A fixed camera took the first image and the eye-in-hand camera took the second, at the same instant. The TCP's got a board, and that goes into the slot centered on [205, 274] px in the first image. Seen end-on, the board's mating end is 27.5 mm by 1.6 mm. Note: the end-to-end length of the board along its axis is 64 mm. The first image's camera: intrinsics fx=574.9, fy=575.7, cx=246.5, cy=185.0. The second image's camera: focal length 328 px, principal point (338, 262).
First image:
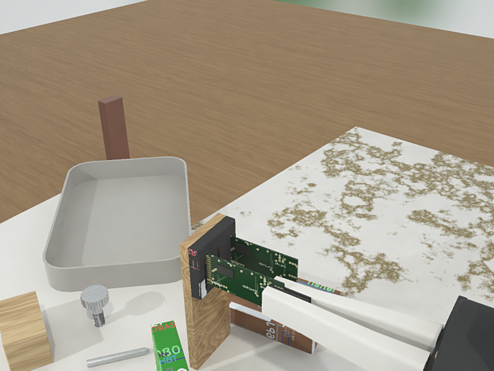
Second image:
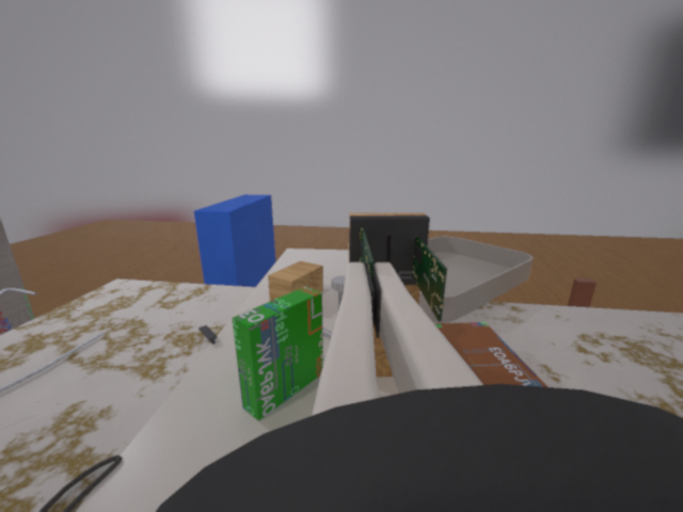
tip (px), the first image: (207, 268)
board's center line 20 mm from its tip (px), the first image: (229, 277)
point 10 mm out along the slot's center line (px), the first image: (216, 278)
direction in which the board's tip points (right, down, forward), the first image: [-0.85, -0.26, 0.46]
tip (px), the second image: (361, 248)
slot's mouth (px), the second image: (360, 257)
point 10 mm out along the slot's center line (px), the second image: (362, 262)
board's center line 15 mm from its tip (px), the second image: (363, 256)
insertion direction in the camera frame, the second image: [0.00, -0.33, 0.94]
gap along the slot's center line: 2 mm
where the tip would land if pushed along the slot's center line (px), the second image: (361, 247)
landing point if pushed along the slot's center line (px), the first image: (205, 267)
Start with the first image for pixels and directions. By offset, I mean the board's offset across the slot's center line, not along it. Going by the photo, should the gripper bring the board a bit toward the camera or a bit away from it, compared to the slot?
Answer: A bit away from the camera, 4 mm.
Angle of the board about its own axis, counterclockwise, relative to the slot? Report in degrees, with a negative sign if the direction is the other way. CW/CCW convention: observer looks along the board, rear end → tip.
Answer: 0
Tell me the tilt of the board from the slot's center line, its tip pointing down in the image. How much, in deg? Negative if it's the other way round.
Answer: 0
